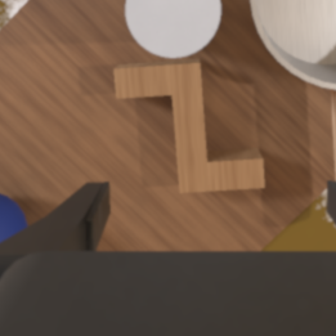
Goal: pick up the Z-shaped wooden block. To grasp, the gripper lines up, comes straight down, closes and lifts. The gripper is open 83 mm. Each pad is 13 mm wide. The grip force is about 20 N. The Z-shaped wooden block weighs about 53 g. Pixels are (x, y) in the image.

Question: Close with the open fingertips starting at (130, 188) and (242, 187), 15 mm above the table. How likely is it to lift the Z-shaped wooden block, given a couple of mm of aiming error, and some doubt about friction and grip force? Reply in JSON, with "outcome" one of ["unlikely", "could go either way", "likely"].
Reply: {"outcome": "unlikely"}
